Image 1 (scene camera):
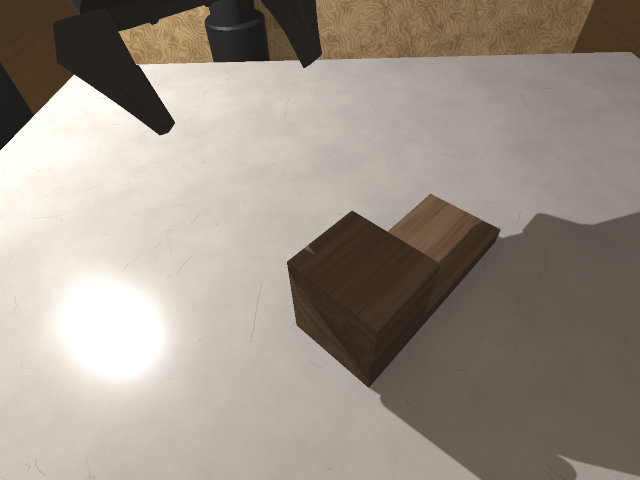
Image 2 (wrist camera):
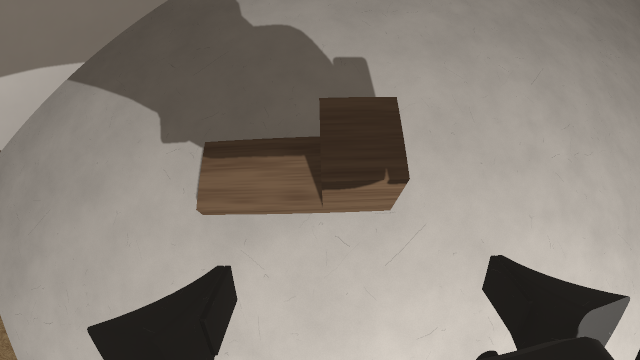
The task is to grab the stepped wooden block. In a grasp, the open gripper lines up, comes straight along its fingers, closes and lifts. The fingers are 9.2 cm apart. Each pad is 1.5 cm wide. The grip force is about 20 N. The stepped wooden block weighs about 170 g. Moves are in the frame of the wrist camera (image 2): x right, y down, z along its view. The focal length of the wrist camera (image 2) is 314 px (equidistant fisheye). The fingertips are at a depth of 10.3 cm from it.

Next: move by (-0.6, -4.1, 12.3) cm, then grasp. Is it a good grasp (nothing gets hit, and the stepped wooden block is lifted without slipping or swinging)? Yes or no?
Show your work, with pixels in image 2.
Open fingertips: (270, 173) and (396, 170)
Their height above the table: 2.5 cm
Way in: clear.
The fingers overlap it by 4.5 cm from their tips.
Width at the pads: 5.1 cm
Once gripped, the pads press on it head-on.
Weight: about 170 g
Center of mass: (327, 163)
The pads can hold that.
Answer: Yes

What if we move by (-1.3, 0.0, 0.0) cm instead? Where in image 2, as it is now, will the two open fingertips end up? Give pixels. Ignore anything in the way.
(200, 279) and (454, 275)

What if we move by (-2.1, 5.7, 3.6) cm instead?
(222, 359) and (400, 359)

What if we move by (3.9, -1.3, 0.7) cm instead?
(345, 243) and (552, 228)

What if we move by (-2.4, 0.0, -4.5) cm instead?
(103, 326) and (489, 334)
